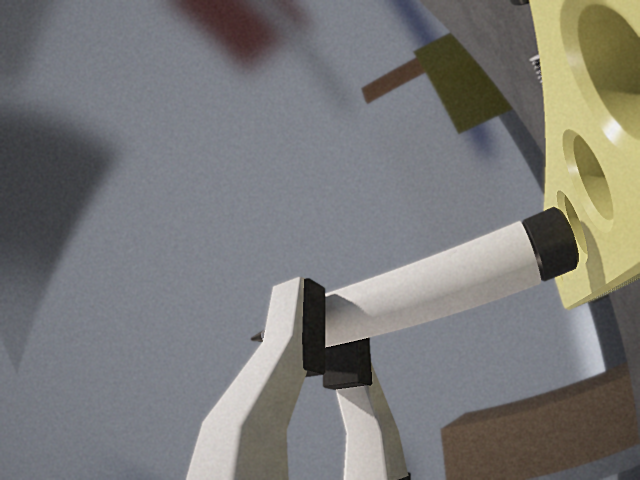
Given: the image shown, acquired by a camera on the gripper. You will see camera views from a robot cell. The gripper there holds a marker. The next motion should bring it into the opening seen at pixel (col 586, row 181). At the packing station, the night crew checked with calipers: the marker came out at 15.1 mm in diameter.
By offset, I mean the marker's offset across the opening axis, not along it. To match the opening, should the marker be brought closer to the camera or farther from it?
Closer
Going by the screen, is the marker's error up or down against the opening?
The error is down on the screen.
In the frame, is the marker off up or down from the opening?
down
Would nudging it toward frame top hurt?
No
